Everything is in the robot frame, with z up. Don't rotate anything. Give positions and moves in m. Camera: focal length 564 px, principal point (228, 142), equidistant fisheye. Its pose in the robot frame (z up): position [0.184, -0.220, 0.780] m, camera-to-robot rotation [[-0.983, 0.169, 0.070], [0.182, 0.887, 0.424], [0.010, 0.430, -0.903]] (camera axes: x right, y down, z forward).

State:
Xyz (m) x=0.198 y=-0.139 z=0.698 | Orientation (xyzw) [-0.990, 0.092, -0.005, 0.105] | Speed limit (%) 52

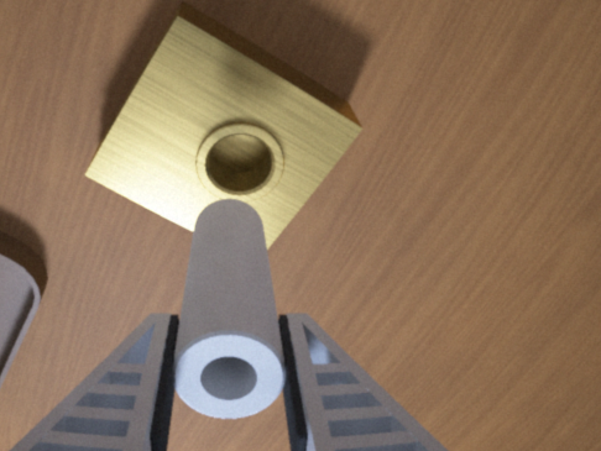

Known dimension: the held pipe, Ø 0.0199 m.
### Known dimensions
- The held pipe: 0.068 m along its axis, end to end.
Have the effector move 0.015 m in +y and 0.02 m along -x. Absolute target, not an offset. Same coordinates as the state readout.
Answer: x=0.178 y=-0.124 z=0.698

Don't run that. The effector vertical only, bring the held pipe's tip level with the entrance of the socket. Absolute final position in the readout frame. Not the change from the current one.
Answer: x=0.198 y=-0.139 z=0.667

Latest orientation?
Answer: [-0.990, 0.092, -0.005, 0.105]
